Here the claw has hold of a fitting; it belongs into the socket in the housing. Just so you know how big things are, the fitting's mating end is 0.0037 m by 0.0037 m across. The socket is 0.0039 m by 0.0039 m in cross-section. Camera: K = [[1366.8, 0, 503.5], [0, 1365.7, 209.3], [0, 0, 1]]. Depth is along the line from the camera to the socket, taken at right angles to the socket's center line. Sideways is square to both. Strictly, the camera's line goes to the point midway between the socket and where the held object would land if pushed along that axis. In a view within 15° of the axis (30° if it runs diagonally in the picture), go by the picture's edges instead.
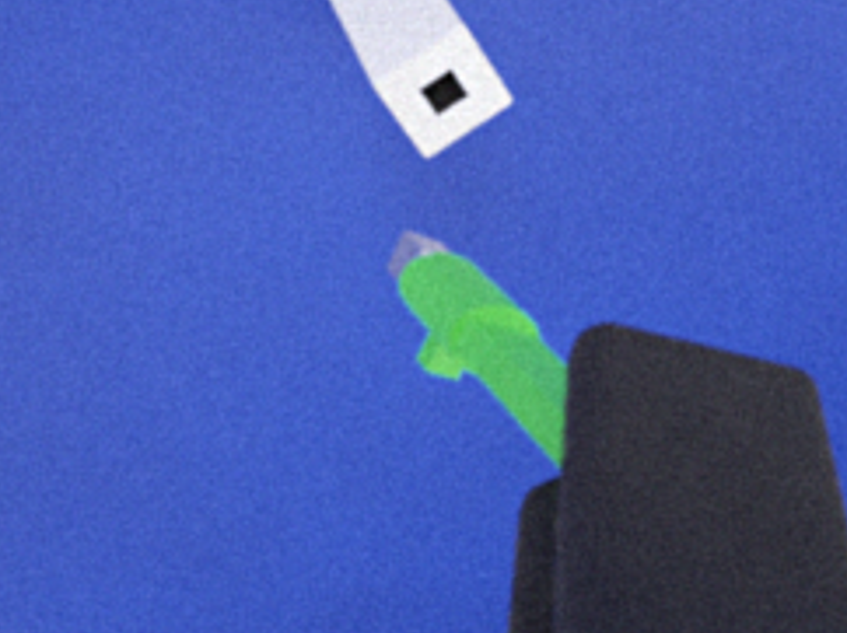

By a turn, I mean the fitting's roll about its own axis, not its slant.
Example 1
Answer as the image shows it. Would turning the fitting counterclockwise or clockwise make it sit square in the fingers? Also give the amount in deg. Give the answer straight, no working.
Counterclockwise, 19°

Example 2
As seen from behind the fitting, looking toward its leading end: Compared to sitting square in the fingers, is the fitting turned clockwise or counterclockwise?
Clockwise

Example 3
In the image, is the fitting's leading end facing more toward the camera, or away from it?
Away

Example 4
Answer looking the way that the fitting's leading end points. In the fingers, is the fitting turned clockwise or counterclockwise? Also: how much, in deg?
Clockwise, 19°
